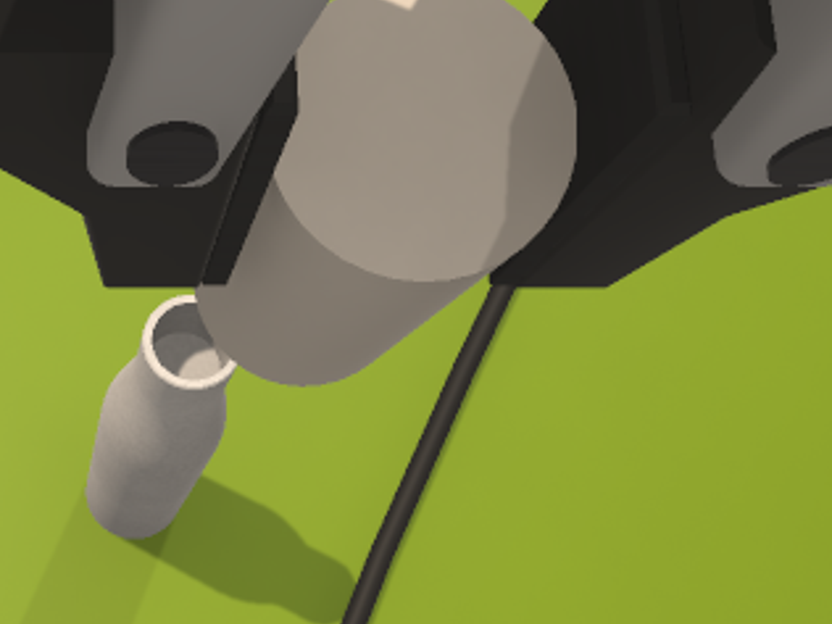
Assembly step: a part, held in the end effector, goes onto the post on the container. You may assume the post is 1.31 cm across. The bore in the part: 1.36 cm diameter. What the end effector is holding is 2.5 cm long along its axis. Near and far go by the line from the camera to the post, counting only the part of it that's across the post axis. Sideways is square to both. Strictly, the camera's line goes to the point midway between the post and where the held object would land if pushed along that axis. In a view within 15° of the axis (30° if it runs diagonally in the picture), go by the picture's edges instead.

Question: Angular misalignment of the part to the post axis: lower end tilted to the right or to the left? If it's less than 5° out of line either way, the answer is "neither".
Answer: neither

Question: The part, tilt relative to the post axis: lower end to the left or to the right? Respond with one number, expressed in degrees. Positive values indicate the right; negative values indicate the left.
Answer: -3

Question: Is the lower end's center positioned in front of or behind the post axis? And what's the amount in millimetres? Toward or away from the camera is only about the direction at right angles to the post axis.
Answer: in front, 10 mm

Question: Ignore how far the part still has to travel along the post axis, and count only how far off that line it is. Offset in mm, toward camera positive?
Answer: 10 mm

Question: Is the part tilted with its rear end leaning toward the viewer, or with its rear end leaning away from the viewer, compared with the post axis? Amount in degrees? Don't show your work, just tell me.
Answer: toward, 6°

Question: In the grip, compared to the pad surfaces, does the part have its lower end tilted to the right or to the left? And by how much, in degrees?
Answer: 0°

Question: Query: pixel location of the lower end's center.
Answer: [301, 279]

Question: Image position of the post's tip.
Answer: [193, 340]

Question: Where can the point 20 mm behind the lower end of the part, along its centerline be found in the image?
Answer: [391, 165]

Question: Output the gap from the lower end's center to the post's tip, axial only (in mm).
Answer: 40 mm

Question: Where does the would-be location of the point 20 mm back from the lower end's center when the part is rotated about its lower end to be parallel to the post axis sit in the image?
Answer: [388, 128]

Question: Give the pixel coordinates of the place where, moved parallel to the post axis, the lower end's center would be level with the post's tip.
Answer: [212, 434]
